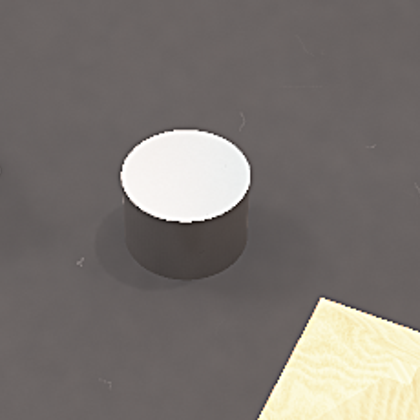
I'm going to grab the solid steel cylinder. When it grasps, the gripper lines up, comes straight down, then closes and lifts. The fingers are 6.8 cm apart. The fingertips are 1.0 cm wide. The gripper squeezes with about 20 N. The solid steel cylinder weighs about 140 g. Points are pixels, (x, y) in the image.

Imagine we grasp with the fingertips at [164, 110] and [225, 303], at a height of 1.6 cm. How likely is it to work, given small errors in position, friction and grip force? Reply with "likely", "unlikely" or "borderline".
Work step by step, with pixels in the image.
Way in: clear.
The fingers overlap it by 0.5 cm from their tips.
Width at the pads: 3.1 cm
Once gripped, the pads press on it head-on.
Weight: about 140 g
Center of mass: [185, 204], 0.1 cm horizontally from the middle of where it's gripped
The pads can hold that.
Answer: likely
